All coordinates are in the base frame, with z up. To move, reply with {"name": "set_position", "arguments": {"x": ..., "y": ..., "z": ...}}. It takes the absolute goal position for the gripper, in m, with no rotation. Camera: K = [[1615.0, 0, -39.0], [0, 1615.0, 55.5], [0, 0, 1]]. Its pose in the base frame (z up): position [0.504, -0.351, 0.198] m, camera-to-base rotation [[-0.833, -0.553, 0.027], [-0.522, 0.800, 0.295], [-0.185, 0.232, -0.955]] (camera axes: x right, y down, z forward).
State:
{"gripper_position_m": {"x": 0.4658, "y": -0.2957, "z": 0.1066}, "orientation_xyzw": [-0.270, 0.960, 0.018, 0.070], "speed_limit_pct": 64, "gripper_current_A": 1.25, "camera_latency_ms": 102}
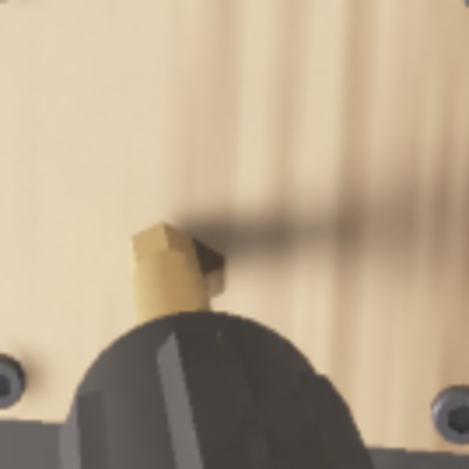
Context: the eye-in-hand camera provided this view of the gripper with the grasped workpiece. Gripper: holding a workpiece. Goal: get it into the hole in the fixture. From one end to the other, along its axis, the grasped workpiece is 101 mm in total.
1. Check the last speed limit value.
64%
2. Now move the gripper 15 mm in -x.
{"name": "set_position", "arguments": {"x": 0.4508, "y": -0.2957, "z": 0.1066}}
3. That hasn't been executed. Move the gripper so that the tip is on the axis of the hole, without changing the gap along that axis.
{"name": "set_position", "arguments": {"x": 0.4613, "y": -0.2954, "z": 0.1066}}
